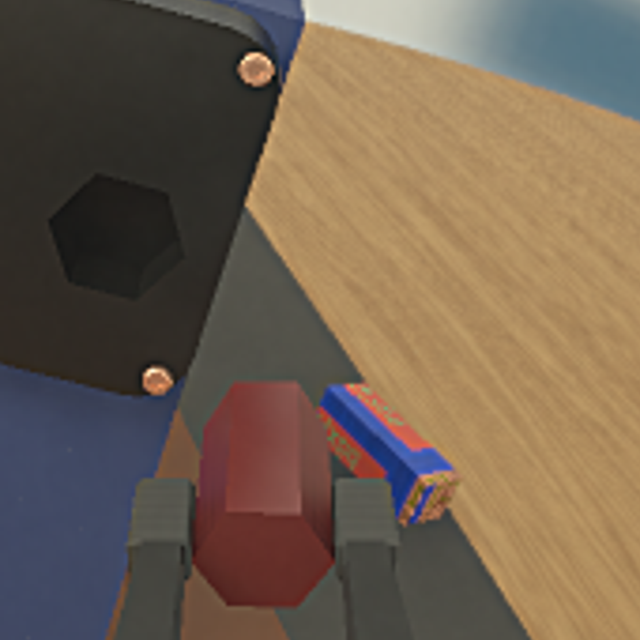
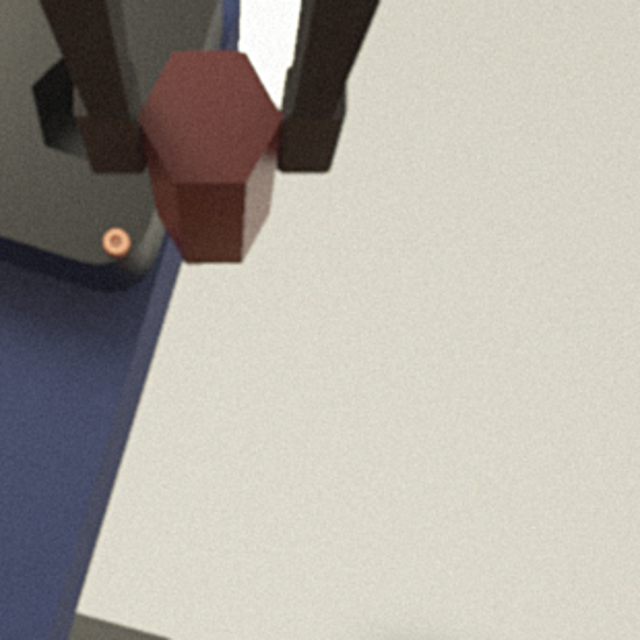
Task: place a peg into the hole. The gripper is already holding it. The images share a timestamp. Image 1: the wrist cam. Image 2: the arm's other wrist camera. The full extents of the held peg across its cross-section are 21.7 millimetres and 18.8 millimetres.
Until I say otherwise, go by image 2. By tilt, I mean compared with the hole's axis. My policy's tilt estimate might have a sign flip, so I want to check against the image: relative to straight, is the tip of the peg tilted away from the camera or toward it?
The tip is tilted away from the camera.
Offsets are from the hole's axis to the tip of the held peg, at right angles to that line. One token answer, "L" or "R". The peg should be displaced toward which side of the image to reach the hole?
L
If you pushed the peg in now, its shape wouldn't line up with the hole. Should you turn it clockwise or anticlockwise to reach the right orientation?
Turn it clockwise.
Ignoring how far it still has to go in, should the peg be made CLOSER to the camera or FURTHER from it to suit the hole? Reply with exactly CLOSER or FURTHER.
FURTHER
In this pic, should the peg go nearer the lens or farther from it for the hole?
Farther
